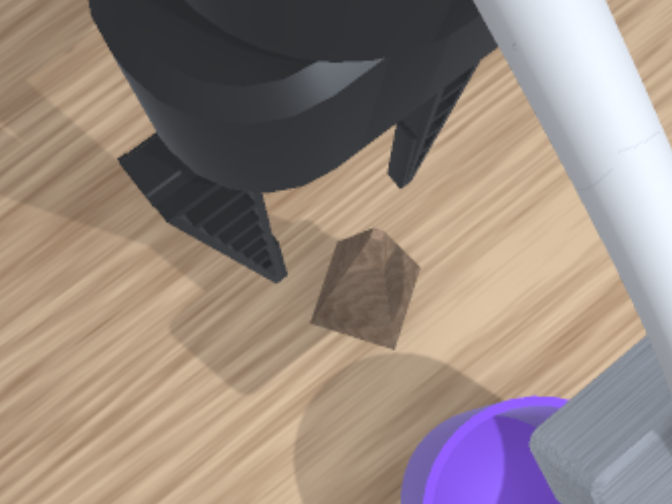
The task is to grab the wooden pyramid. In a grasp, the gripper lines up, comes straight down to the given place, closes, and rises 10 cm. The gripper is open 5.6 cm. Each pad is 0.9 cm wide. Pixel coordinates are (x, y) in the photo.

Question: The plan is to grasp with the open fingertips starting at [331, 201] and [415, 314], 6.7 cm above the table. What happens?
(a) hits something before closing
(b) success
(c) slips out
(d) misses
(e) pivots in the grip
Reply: b
